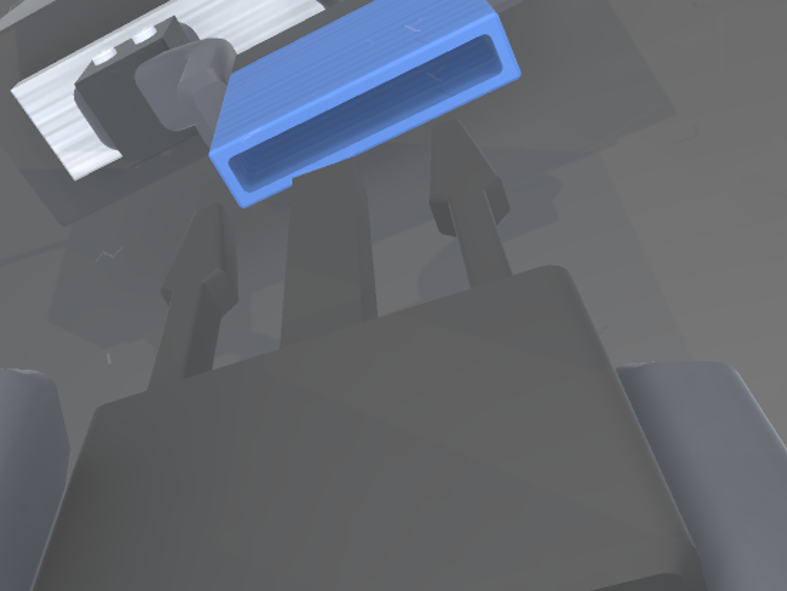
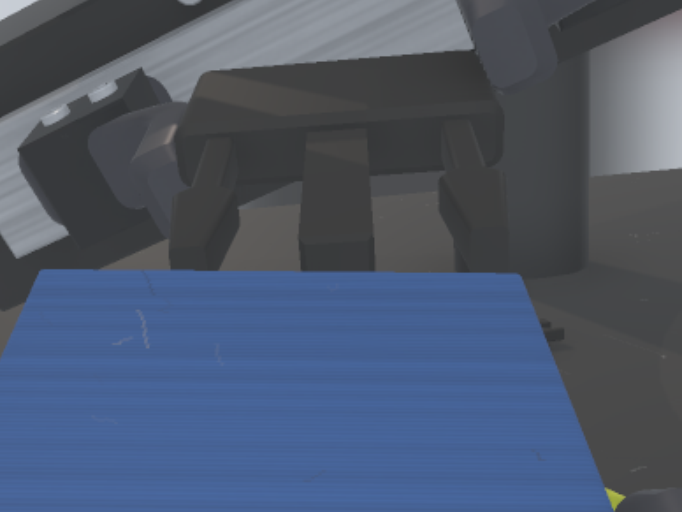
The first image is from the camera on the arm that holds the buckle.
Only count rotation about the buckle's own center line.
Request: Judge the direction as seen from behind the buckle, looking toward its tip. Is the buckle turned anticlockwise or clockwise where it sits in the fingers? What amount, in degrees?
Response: Anticlockwise, 21°

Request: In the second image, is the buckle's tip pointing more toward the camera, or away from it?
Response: Toward

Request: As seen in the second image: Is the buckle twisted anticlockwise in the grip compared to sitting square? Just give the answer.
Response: No
